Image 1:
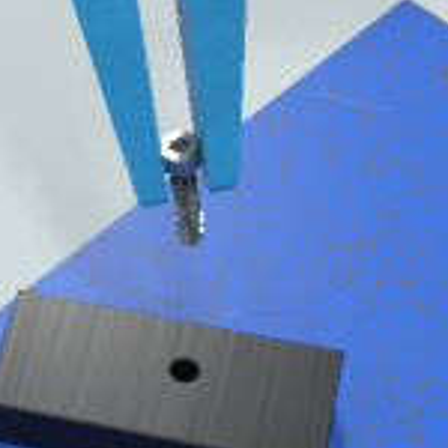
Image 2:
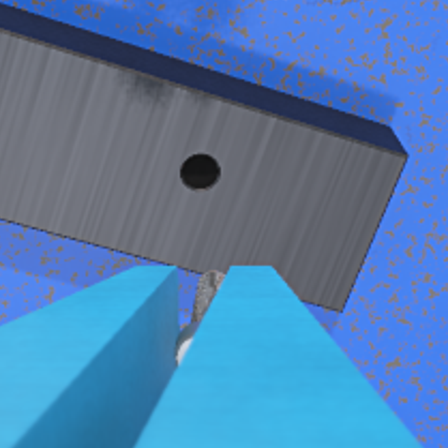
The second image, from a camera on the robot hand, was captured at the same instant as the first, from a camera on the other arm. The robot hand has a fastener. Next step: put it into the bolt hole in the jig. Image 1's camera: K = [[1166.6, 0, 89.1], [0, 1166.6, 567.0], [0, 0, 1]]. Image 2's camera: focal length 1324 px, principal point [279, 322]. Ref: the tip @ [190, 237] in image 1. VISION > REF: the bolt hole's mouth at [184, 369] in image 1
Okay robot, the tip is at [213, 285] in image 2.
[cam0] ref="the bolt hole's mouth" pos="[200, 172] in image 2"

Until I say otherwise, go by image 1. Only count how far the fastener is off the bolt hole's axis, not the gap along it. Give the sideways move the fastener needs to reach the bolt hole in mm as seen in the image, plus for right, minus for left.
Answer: +1.5 mm

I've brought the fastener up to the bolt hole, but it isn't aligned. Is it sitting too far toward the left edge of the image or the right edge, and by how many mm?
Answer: The left edge, 1.5 mm

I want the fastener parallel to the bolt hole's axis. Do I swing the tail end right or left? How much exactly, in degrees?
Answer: right, 9 degrees

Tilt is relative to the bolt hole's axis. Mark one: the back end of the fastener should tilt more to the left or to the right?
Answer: right
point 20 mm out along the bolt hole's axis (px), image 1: [192, 302]
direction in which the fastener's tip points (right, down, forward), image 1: [0.16, 0.44, 0.88]
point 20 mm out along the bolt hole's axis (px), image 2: [213, 228]
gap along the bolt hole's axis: 36.5 mm
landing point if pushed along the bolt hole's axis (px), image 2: [189, 173]
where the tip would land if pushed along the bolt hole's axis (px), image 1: [176, 371]

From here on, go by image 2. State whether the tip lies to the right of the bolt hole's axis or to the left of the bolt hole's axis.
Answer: left

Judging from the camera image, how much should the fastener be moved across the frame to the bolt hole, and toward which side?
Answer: 1.6 mm toward the right
